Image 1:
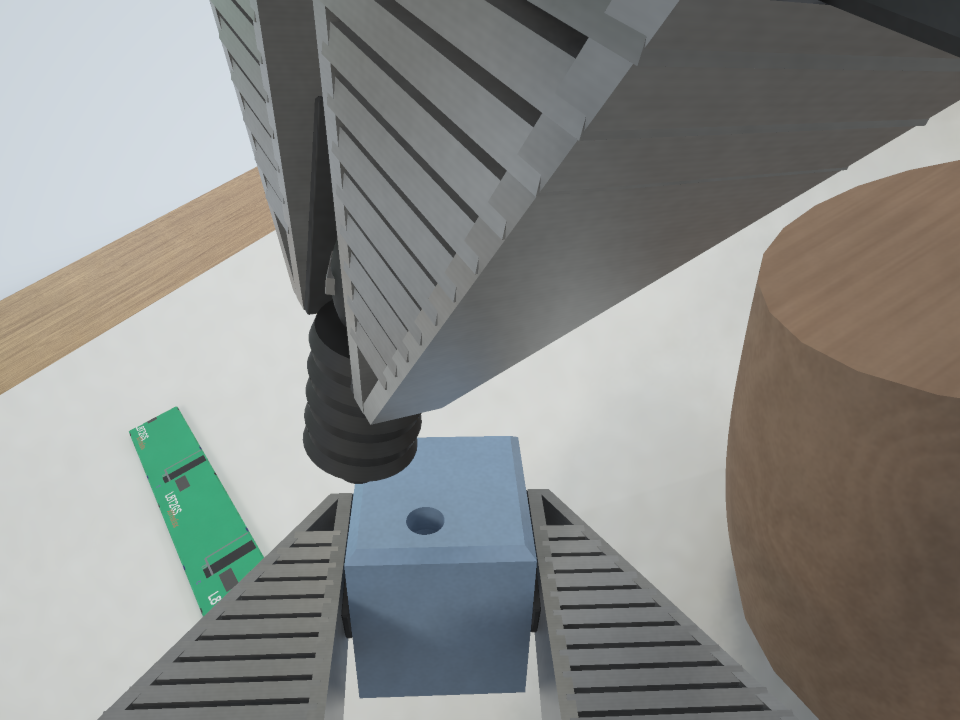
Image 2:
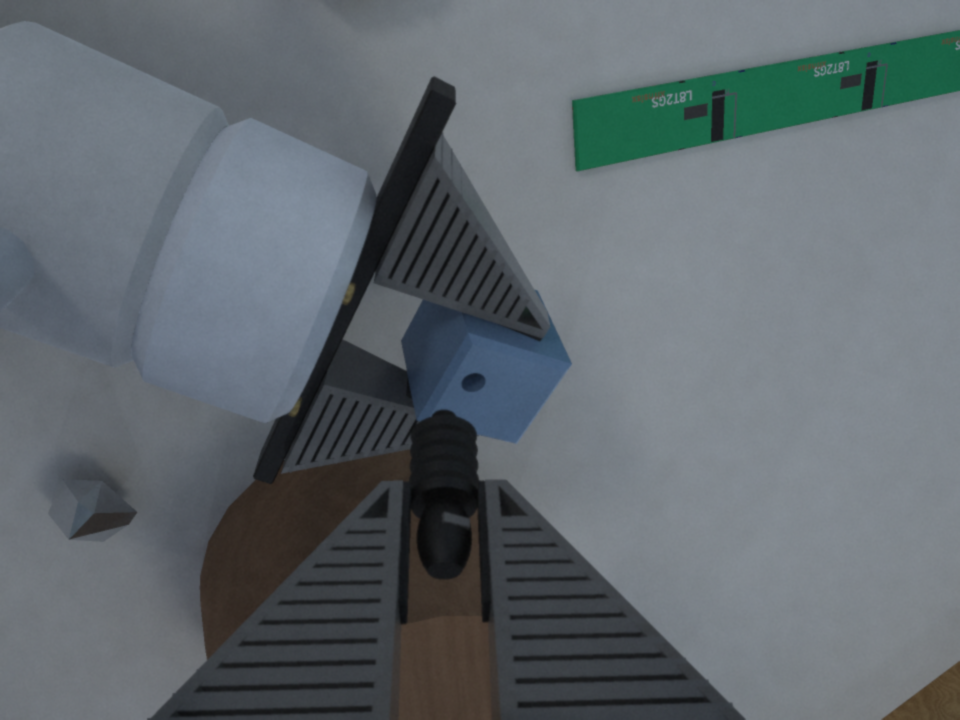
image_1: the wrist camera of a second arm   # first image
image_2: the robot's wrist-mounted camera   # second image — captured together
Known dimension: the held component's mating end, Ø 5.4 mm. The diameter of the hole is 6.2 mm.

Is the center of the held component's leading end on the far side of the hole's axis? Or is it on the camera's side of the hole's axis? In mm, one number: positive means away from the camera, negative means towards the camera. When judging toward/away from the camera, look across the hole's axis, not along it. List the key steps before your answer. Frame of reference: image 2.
Image 2: tip at (443, 417), hole at (473, 382)
Image 1: tip at (357, 468), hole at (425, 520)
Let g be the gap along the axis, d the offset away from image 2's camera, and s the offset to the right in image 2
s ≈ -8.5 mm
In image 2 it looks 5.2 mm out along the axis: 0.67 g + 0.74 d + 0.03 s = 5.2
In image 1 it looks -8.1 mm across the axis (right is positive): 0.81 d - 0.59 s = -8.1
Solving: g = 26.0 mm, d = -16.2 mm
Answer: -16.2
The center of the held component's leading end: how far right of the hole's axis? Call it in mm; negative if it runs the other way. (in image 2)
-8.5
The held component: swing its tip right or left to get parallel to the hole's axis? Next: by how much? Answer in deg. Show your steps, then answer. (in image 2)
Tip at (443, 417)
30 mm back along its center line: (444, 545)
If it were straight, that would be at (471, 533)
The difference has a component of 29.8 px left
At about 5.67 px/mm, that's 29.8 / 5.67 = 5.3 mm
Its tail end leans asin(5.3 / 30) = 10° that way, so its tip points right
Answer: left, 10°
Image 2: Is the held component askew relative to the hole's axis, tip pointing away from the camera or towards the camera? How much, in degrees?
towards, 4°
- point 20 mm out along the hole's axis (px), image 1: (422, 421)
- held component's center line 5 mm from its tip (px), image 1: (361, 439)
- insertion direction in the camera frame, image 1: [-0.02, 0.84, 0.54]
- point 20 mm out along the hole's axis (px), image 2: (490, 439)
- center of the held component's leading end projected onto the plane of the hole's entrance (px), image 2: (425, 341)
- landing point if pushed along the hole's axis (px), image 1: (370, 607)
